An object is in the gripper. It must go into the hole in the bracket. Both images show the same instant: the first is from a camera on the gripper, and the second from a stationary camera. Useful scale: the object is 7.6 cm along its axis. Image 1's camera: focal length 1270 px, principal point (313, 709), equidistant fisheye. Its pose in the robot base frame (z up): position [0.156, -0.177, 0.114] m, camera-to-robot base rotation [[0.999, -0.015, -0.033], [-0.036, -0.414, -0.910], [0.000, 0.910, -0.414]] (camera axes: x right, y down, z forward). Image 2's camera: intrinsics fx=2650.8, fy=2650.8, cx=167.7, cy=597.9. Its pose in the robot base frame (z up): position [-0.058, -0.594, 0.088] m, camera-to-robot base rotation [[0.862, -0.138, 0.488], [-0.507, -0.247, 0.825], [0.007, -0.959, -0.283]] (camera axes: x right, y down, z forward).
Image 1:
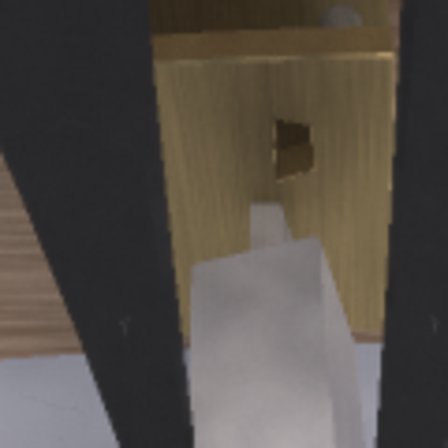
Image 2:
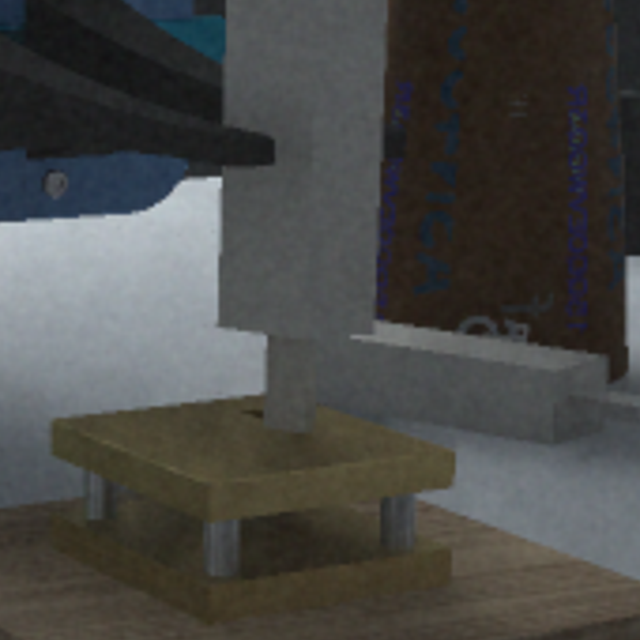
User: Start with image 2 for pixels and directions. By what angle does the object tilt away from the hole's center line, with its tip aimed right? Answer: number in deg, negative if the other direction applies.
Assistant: -0.8

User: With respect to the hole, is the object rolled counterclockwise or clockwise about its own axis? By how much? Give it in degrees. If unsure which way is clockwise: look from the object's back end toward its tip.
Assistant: 12.0 degrees counterclockwise

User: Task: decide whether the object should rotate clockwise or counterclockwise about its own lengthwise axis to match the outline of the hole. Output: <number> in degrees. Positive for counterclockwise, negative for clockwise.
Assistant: -12.0

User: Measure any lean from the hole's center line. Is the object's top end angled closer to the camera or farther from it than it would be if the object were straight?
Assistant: It's angled farther from the camera.

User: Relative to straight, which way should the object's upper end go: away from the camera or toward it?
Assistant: Its upper end should go toward the camera.

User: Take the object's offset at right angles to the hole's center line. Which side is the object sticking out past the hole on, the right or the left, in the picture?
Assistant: right

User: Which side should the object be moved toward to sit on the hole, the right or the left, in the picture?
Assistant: left

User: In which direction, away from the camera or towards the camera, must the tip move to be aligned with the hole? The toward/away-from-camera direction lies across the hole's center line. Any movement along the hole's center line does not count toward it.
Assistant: Away

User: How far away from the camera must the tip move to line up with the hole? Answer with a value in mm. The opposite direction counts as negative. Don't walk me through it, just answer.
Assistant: 11.2
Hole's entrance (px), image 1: (294, 149)
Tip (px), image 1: (272, 224)
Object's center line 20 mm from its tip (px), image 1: (278, 343)
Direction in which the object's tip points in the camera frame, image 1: [-0.05, -0.88, 0.46]
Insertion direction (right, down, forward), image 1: [0.00, -0.91, 0.41]
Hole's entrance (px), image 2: (266, 414)
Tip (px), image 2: (291, 429)
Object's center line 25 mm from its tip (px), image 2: (297, 254)
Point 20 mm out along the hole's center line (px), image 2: (269, 280)
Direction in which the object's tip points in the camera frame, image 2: [-0.02, 0.98, 0.21]
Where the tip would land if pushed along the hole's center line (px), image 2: (291, 431)
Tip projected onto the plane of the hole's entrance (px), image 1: (273, 222)

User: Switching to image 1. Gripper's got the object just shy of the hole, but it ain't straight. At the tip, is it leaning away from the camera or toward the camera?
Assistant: Away

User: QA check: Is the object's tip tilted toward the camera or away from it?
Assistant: The tip is tilted 3.3° away from the camera.
